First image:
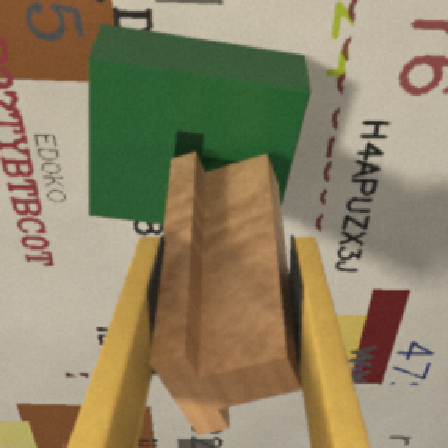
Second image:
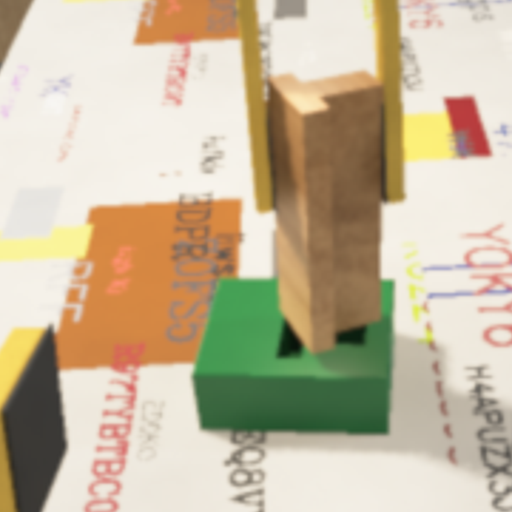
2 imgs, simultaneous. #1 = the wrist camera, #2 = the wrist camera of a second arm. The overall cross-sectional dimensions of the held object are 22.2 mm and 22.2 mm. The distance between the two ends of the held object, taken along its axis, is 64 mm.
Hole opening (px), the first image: [217, 175]
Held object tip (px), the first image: [230, 182]
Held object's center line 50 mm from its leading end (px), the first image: [232, 328]
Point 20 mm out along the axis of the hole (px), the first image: [215, 225]
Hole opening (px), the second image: [323, 332]
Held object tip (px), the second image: [334, 320]
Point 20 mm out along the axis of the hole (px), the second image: [319, 269]
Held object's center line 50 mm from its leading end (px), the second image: [330, 144]
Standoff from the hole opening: 3.4 mm
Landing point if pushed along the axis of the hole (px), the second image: [335, 331]
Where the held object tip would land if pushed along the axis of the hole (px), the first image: [230, 174]
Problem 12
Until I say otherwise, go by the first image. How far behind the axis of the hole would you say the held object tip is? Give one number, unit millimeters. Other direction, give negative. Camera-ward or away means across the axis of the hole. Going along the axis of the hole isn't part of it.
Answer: -0.4
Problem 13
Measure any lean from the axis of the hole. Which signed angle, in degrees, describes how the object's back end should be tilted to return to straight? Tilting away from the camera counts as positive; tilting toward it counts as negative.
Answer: +2°
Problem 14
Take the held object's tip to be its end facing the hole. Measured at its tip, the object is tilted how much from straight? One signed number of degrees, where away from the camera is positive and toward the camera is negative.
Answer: +2°
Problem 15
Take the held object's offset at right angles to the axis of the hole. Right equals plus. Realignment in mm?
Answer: -3.2 mm
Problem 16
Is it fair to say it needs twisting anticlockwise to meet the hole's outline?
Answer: No
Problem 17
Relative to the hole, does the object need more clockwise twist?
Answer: Yes.
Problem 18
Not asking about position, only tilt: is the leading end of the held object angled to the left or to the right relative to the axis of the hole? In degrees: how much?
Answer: Left, 1°
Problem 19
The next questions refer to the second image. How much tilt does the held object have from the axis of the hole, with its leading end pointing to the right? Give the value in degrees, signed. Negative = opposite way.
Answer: -1
